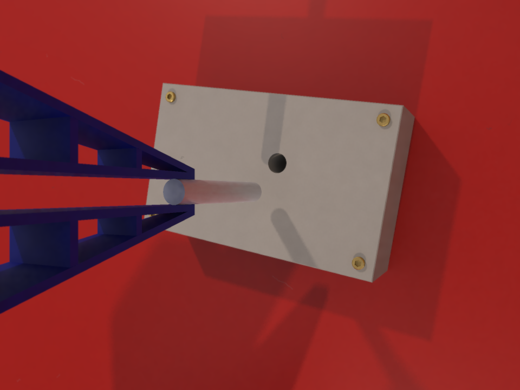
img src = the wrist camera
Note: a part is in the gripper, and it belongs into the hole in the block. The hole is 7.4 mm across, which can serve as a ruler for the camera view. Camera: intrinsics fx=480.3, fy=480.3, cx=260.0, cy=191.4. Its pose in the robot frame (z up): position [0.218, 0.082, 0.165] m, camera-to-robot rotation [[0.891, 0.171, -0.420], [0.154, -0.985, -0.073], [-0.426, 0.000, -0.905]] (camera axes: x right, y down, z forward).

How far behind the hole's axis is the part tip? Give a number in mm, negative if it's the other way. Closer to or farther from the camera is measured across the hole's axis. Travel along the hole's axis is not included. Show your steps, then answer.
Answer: Leading end at x=252, y=191, hole at x=277, y=163
Gap along the axis ≈ 10.4 mm
Pushed straight in, it lands at x=264, y=191
Its miss has a component of 10.3 px away from the viewer
Scale that way ≈ 2.47 px/mm
Offset = 10.3 / 2.47 = 4.2 mm
Answer: 4.2
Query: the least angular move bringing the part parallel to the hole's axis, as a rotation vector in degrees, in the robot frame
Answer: [0, 0, 0]
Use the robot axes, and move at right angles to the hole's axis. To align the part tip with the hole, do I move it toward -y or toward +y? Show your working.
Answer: Move toward the bottom of the picture ≈ -10.9 mm, along [0.10, -1.00, 0.00]
Move away from the viewer ≈ -4.2 mm, along [-1.00, -0.10, 0.00]
y: -10.9 × -1.0 + -4.2 × -0.1 = 11.3 mm
Answer: +y
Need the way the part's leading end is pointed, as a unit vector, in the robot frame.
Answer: [0.00, 0.00, -1.00]
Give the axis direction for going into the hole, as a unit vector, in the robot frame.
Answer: [0.00, 0.00, -1.00]
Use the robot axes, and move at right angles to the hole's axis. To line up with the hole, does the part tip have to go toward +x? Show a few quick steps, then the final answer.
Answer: Move toward the bottom of the picture ≈ -10.9 mm, along [0.10, -1.00, 0.00]
Move away from the viewer ≈ -4.2 mm, along [-1.00, -0.10, 0.00]
x: -10.9 × 0.1 + -4.2 × -1.0 = 3.1 mm
Answer: yes
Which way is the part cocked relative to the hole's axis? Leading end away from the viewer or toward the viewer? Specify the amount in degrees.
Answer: 0°
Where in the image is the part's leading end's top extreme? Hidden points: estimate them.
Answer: x=253, y=182
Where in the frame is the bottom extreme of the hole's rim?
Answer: x=276, y=173
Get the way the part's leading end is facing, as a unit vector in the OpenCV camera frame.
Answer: [0.43, 0.00, 0.90]
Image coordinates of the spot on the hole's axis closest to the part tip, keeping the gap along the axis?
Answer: x=265, y=161
